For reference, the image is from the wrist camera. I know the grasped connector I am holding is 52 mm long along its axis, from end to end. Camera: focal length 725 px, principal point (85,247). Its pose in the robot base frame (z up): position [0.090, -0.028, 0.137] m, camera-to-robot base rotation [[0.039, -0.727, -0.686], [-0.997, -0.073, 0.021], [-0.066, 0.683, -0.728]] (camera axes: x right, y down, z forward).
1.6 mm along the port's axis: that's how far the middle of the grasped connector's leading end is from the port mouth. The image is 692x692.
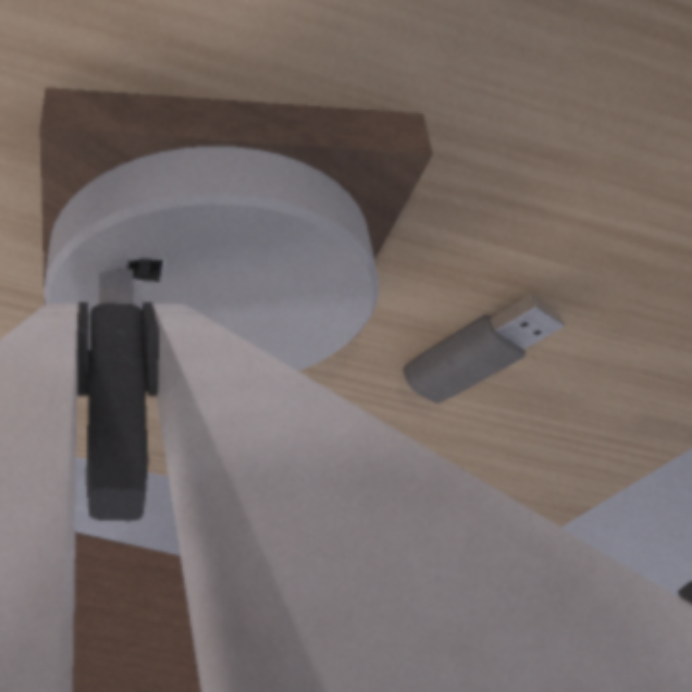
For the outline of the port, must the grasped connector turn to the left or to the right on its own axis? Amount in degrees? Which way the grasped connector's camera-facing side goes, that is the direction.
2° right

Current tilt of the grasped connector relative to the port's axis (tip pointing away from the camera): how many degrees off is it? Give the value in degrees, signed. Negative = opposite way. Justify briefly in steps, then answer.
Tip at (115,280)
50 mm back along its center line: (116,495)
If it were straight, that would be at (103,504)
The difference has a component of 8.0 px nearer to the camera
At about 2.03 px/mm, that's 8.0 / 2.03 = 3.9 mm
Its back end leans asin(3.9 / 50) = 4° that way, so its tip points further from the camera
=> 4

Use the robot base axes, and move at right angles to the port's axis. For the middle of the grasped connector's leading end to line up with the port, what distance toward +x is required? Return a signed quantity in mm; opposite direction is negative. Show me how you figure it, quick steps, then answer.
Move to the right ≈ 6.4 mm, along [0.05, -1.00, 0.01]
Move further from the camera ≈ -2.3 mm, along [-0.99, -0.05, -0.14]
x: 6.4 × 0.05 + -2.3 × -0.99 = 2.6 mm
=> 2.6

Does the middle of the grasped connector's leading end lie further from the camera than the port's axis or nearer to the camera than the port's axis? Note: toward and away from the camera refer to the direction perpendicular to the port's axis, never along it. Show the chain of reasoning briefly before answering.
Tip at (115,280), port at (144,269)
Gap along the axis ≈ 1.6 mm
Pushed straight in, it lands at (115,274)
Its miss has a component of 6.2 px further from the camera
Scale that way ≈ 2.71 px/mm
Offset = 6.2 / 2.71 = 2.3 mm
=> further

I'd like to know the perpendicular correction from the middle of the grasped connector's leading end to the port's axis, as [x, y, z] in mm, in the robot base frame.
[2.6, -6.3, 0.4]

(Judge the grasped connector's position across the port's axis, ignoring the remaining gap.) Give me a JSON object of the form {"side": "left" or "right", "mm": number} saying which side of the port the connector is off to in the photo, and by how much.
{"side": "left", "mm": 6.4}

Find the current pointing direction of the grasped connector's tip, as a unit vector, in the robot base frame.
[0.05, 0.04, -1.00]

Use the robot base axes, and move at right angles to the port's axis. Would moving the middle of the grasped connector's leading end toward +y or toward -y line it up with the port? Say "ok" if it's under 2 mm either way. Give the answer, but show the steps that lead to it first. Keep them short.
Move to the right ≈ 6.4 mm, along [0.05, -1.00, 0.01]
Move further from the camera ≈ -2.3 mm, along [-0.99, -0.05, -0.14]
y: 6.4 × -1.0 + -2.3 × -0.05 = -6.3 mm
=> -y

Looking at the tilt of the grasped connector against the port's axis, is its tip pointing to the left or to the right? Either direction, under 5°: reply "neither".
neither
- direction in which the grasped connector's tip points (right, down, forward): [0.02, -0.72, 0.69]
